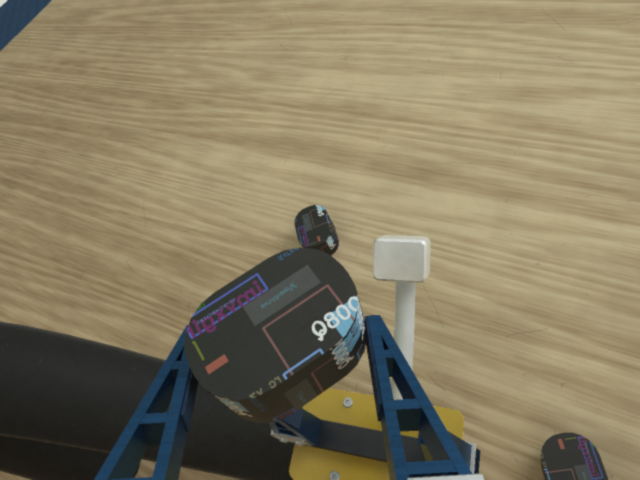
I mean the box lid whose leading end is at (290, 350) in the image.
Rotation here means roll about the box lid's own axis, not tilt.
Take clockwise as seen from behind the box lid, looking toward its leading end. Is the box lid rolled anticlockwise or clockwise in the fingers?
anticlockwise
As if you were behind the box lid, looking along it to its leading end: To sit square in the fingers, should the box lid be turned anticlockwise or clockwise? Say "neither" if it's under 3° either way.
clockwise
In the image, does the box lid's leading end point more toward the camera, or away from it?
away
